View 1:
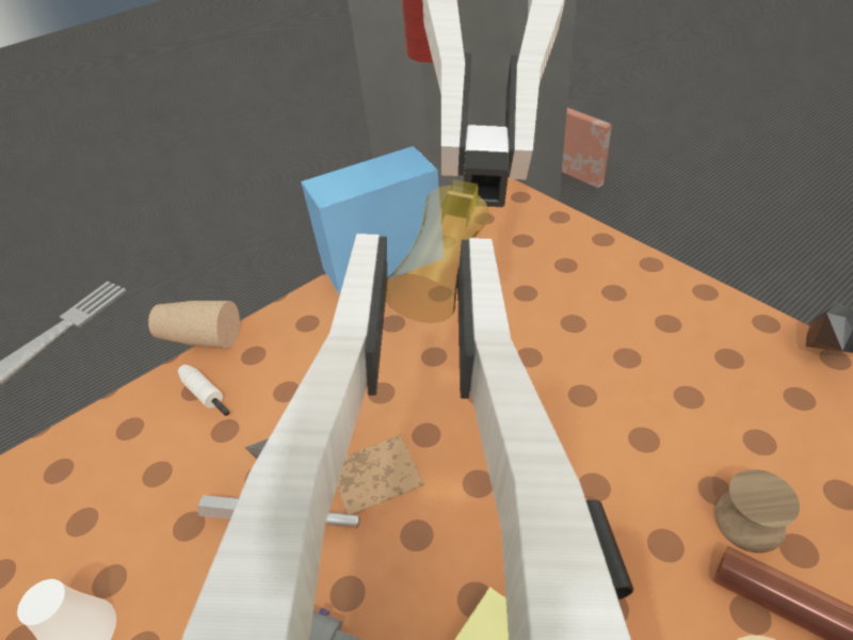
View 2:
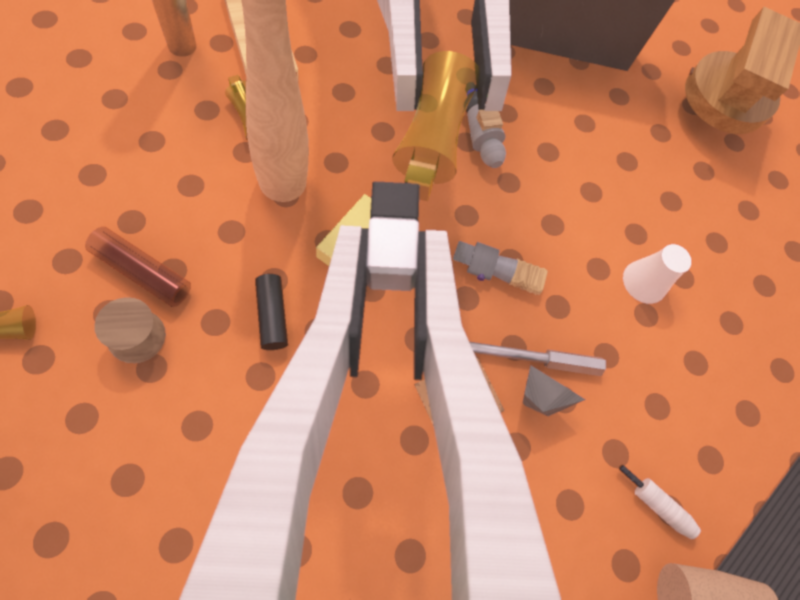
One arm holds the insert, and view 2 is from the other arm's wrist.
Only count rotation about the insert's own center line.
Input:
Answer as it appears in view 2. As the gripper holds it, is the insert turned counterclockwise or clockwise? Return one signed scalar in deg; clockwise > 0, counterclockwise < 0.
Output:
0
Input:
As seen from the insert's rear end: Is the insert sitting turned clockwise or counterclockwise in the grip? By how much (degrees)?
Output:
0 degrees
